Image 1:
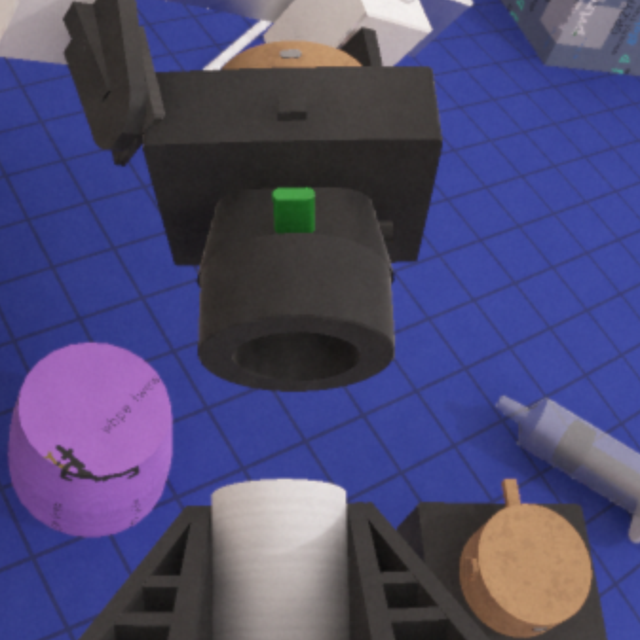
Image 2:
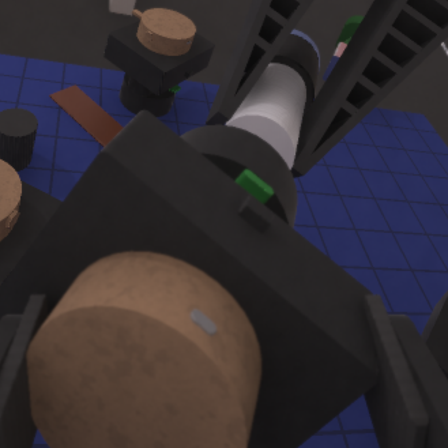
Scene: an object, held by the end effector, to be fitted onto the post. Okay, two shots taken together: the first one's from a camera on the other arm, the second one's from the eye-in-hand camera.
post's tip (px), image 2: [255, 151]
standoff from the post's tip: 20.6 mm
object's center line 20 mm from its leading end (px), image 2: [198, 253]
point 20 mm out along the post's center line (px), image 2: [239, 196]
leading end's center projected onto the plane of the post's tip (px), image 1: [300, 496]
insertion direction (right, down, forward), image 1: [0.00, 0.91, -0.41]
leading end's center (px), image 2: [225, 191]
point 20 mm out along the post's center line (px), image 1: [276, 360]
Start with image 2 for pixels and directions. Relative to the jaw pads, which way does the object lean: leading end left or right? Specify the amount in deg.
right, 15 degrees
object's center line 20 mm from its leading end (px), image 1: [294, 239]
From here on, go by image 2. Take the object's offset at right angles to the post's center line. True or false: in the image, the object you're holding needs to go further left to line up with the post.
False
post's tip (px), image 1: [278, 496]
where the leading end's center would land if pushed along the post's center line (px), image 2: [243, 145]
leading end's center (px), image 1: [296, 358]
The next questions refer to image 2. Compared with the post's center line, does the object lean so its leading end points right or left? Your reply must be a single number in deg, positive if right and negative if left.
+1
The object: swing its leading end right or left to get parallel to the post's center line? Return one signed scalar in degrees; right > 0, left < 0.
-1
